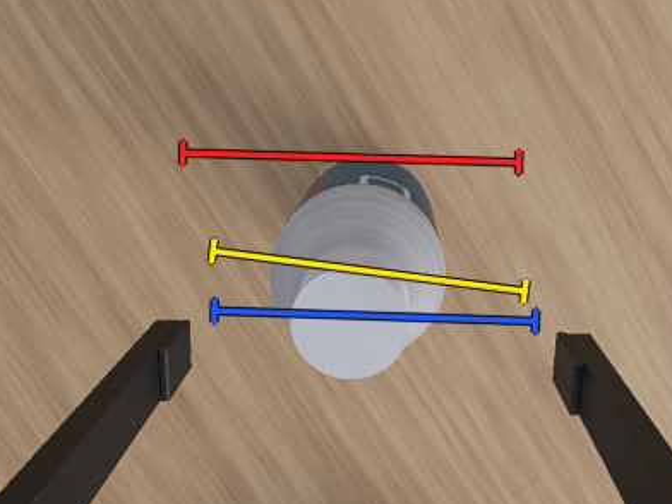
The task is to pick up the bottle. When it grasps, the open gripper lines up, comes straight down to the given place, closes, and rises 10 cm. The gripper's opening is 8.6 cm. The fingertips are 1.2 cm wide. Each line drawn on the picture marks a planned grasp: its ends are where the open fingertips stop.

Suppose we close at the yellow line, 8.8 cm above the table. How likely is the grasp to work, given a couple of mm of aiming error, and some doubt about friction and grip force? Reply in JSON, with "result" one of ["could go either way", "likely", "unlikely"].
{"result": "likely"}
